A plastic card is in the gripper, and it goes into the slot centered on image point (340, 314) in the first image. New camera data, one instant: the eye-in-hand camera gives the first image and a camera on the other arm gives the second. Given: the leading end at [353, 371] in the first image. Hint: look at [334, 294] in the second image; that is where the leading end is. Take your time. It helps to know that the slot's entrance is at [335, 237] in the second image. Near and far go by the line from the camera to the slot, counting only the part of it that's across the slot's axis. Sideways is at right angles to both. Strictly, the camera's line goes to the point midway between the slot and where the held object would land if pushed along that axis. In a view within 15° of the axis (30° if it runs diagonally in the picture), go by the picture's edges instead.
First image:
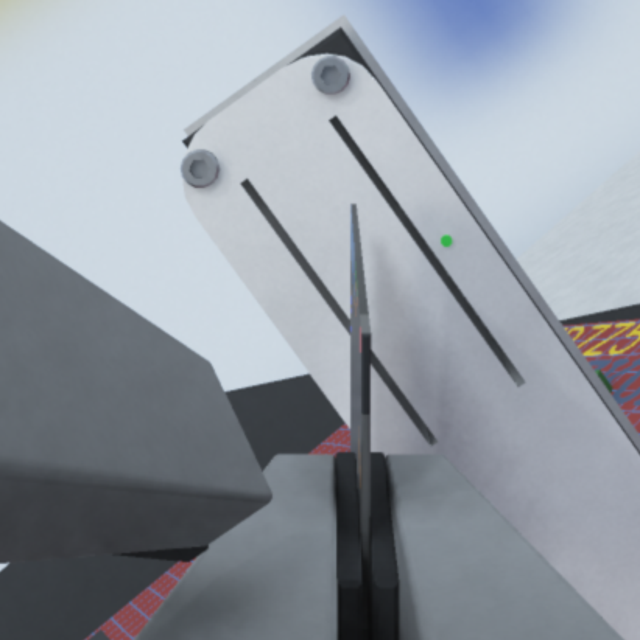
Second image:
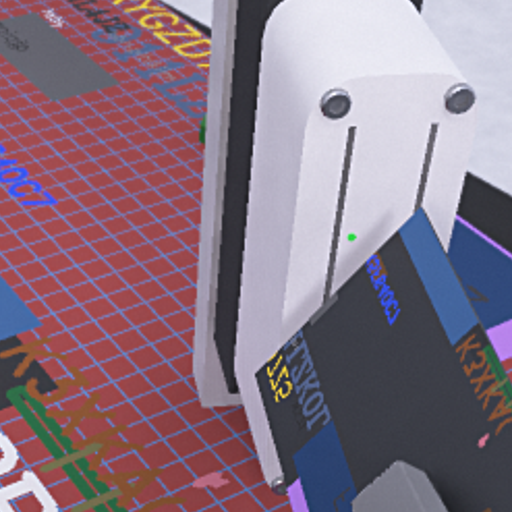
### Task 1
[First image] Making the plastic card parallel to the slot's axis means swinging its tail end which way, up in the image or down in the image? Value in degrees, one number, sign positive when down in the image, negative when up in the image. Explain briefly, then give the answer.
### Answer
Leading end at [353, 371]
50 mm back along its center line: [358, 479]
If it were straight, that would be at [354, 468]
The difference has a component of 10.9 px down in the image
At about 7.89 px/mm, that's 10.9 / 7.89 = 1.4 mm
Its tail end leans asin(1.4 / 50) = 2° that way, so its leading end points up in the image
=> -2
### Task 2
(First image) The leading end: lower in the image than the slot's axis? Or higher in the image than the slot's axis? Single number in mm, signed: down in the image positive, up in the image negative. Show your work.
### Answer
Leading end at [353, 371], slot at [340, 314]
Gap along the axis ≈ 11.6 mm
Pushed straight in, it lands at [352, 355]
Its miss has a component of 41.1 px down in the image
Scale that way ≈ 5.89 px/mm
Offset = 41.1 / 5.89 = 7.0 mm
=> +7.0
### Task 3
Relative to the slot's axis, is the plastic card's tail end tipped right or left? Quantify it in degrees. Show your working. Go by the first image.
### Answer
Leading end at [353, 371]
50 mm back along its center line: [358, 479]
If it were straight, that would be at [354, 468]
The difference has a component of 4.1 px right
At about 8.19 px/mm, that's 4.1 / 8.19 = 0.5 mm
Its tail end leans asin(0.5 / 50) = 1° that way, so its leading end points left
=> 1° right
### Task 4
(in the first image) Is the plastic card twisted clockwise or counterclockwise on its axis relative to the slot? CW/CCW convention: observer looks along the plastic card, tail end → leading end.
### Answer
clockwise
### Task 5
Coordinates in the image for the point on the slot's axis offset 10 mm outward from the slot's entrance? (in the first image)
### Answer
[340, 326]
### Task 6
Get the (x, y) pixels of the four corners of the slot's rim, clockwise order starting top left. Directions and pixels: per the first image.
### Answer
[242, 187], [250, 181], [435, 438], [428, 443]
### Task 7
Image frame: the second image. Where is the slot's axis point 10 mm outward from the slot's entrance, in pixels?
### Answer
[347, 264]
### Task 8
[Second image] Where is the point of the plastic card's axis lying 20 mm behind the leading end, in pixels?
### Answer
[357, 355]
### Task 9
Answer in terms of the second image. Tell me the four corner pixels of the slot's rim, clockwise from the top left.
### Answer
[348, 130], [355, 129], [324, 330], [318, 331]
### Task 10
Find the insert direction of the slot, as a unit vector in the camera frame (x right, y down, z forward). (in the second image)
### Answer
[-0.16, -0.68, 0.71]
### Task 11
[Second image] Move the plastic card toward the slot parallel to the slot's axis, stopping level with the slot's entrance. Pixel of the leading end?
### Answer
[321, 263]
